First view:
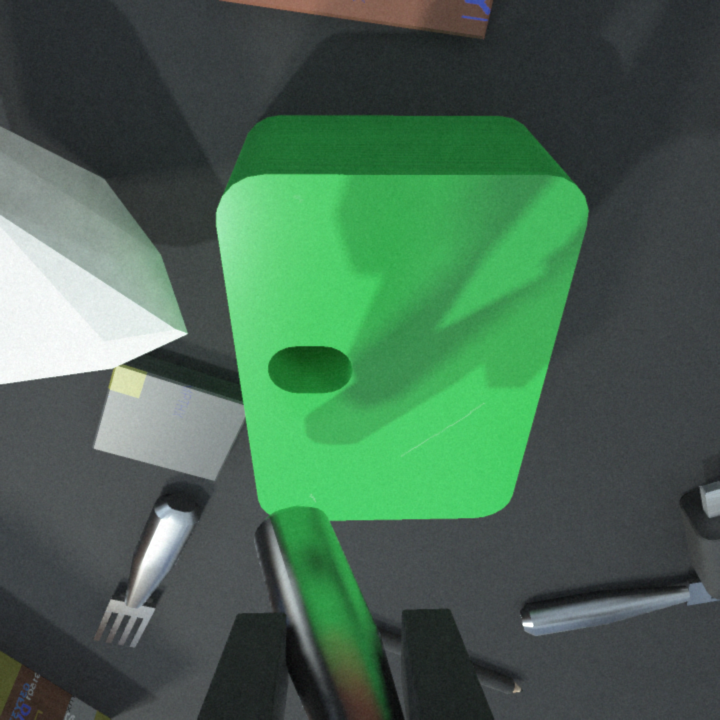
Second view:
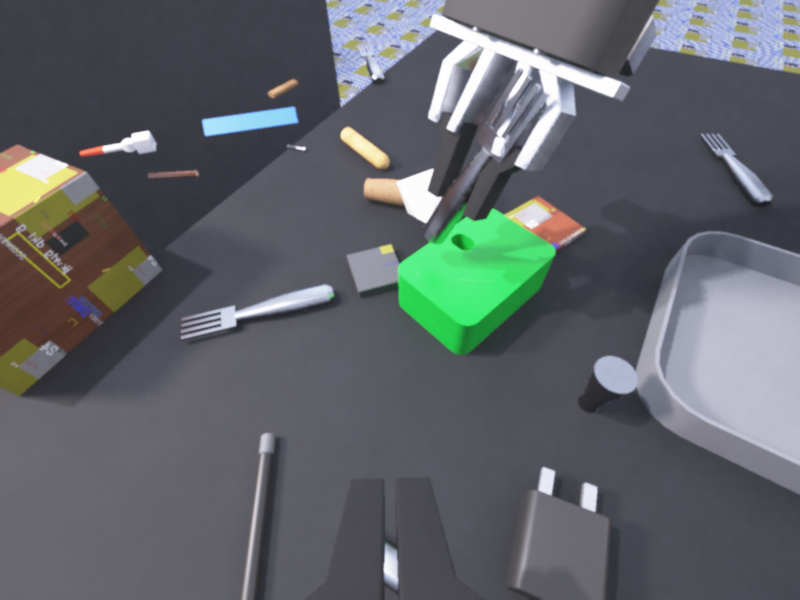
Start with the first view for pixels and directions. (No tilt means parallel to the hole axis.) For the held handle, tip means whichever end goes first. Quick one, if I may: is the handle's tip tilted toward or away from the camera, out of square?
Away
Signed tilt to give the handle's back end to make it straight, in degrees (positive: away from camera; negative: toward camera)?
+15°
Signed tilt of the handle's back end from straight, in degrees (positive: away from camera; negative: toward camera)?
-15°
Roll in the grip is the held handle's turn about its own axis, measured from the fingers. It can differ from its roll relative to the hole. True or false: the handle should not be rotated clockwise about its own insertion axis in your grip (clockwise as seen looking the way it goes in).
False
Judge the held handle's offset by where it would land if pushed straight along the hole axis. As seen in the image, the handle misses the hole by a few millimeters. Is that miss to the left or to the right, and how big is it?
To the left, 2.5 mm
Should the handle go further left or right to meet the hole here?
right
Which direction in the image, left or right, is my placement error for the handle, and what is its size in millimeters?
Left, 2.5 mm
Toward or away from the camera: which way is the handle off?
Away from the camera
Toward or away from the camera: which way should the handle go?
Toward the camera
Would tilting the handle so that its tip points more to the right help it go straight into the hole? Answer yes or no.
yes
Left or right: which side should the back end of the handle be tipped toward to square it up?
Left
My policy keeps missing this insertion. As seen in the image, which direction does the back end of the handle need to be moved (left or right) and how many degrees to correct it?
Left, 16 degrees
